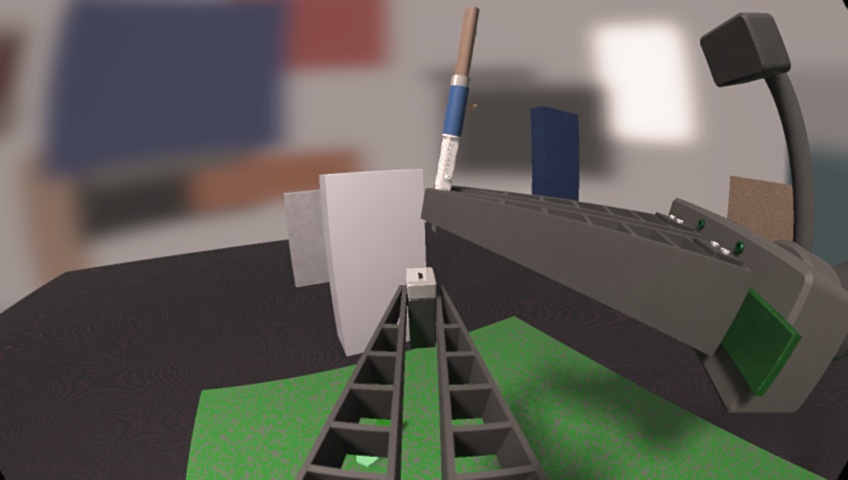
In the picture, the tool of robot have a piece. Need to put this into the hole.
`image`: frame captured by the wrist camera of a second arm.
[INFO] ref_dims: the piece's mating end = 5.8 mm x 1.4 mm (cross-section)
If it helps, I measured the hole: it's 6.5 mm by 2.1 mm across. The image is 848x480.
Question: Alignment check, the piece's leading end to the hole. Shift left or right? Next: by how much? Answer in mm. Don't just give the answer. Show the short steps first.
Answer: Tip at (434, 231), hole at (420, 275)
Gap along the axis ≈ 22.3 mm
Pushed straight in, it lands at (434, 277)
Its miss has a component of 14.1 px right
Scale that way ≈ 2.18 px/mm
Offset = 14.1 / 2.18 = 6.5 mm
So: left, 6.5 mm
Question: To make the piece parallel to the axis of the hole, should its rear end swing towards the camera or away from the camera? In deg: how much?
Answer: away, 2 degrees
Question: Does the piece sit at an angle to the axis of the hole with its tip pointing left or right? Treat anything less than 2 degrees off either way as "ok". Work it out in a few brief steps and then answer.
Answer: Tip at (434, 231)
50 mm back along its center line: (455, 112)
If it were straight, that would be at (434, 111)
The difference has a component of 21.0 px right
At about 2.54 px/mm, that's 21.0 / 2.54 = 8.3 mm
Its rear end leans asin(8.3 / 50) = 10° that way, so its tip points left
So: left
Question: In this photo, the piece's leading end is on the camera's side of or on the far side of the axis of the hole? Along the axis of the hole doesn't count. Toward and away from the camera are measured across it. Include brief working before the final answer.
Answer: Tip at (434, 231), hole at (420, 275)
Gap along the axis ≈ 22.3 mm
Pushed straight in, it lands at (434, 277)
Its miss has a component of 2.2 px towards the camera
Scale that way ≈ 1.0 px/mm
Offset = 2.2 / 1.0 = 2.2 mm
So: camera's side
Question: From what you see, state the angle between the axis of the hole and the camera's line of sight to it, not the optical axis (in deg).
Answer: 63 degrees
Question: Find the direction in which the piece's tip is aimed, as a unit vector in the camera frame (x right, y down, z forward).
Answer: [-0.15, 0.92, 0.36]
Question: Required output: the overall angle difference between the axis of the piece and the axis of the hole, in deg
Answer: 10 degrees
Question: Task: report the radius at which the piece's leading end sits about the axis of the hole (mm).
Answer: 6.8 mm
